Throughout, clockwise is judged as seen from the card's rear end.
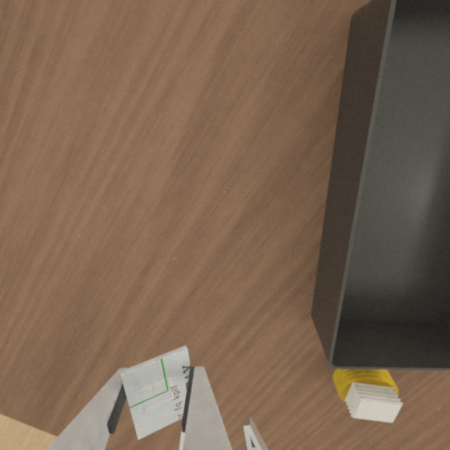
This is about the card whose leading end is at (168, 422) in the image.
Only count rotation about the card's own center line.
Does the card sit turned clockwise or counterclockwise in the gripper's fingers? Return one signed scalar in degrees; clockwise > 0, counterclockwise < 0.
-26.8
